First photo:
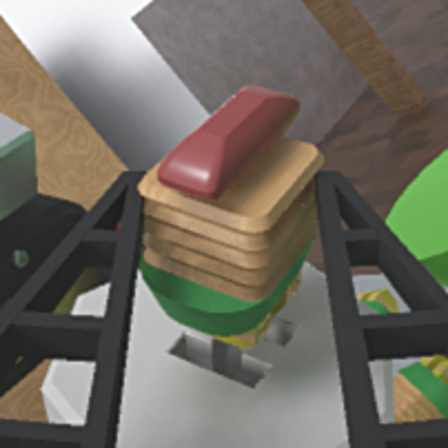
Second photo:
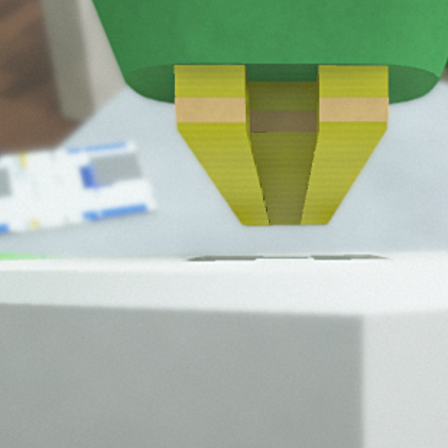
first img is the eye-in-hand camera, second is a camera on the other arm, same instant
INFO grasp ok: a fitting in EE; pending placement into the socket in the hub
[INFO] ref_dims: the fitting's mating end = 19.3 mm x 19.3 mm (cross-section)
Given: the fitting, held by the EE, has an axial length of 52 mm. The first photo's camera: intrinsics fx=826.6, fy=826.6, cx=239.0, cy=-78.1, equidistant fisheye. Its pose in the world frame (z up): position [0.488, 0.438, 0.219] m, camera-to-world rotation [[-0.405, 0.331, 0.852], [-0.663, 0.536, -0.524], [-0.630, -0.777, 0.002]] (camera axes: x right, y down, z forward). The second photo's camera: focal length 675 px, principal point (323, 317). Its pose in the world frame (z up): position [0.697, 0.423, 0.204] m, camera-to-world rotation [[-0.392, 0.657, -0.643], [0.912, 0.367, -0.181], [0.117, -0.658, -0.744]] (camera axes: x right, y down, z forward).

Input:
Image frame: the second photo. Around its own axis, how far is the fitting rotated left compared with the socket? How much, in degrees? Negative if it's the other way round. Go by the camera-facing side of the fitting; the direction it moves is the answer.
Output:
0

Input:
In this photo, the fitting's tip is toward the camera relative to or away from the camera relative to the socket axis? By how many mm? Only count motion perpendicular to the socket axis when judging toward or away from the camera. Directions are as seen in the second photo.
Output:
0.0 mm

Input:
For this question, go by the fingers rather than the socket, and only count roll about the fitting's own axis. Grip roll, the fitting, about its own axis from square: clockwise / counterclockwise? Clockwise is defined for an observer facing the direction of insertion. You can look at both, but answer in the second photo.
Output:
Clockwise
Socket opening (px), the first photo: (234, 339)
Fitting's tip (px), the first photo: (234, 328)
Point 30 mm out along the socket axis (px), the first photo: (234, 229)
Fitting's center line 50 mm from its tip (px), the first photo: (233, 123)
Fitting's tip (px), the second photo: (285, 225)
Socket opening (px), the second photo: (285, 257)
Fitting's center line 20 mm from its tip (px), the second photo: (282, 30)
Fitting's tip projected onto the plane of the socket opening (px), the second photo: (286, 257)
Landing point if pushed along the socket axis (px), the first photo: (234, 339)

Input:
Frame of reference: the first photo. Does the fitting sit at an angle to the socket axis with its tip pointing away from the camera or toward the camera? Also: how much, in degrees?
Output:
0°
